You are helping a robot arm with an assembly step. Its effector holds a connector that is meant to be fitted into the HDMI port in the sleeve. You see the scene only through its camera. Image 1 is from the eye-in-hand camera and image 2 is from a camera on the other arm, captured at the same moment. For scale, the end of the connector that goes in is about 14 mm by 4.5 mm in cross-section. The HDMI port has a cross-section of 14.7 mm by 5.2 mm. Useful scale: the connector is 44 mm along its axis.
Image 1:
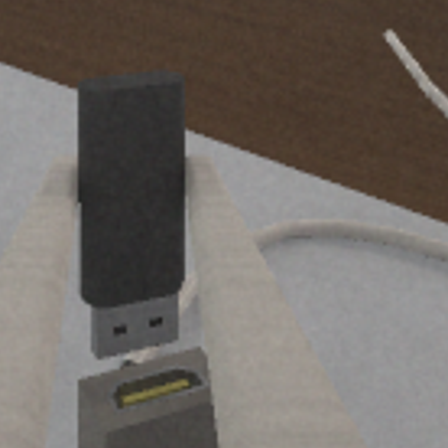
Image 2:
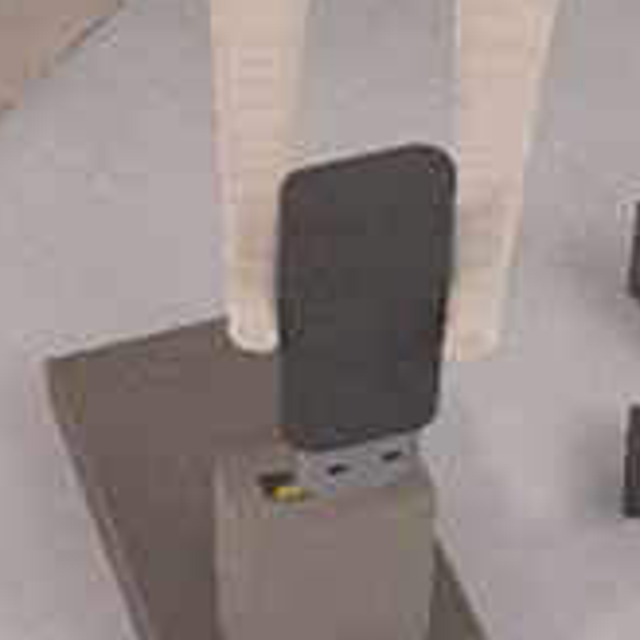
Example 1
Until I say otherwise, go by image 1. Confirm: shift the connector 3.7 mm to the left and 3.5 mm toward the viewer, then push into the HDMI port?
Not yet. That move goes the wrong way. Swing the connector's rear end 3° toward the viewer, pivoting on its tip. Move the connector 3.7 mm to the right and 3.5 mm toward the viewer. Then guide it straight in.

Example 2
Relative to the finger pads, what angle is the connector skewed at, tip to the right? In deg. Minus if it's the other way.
0
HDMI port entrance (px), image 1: (155, 386)
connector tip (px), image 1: (133, 343)
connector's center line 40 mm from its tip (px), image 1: (131, 103)
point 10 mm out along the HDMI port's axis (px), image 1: (156, 329)
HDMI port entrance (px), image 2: (325, 476)
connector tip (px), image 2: (356, 472)
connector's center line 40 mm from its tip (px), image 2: (367, 210)
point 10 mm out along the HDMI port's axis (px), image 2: (326, 415)
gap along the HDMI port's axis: 5.0 mm
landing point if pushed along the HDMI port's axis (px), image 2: (356, 502)
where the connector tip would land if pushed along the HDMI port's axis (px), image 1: (133, 371)

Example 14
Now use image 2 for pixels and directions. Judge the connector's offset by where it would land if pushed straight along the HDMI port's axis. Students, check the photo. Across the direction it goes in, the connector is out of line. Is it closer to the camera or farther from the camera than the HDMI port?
Closer

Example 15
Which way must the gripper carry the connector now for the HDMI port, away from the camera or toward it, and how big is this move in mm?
Away from the camera, 3.7 mm.
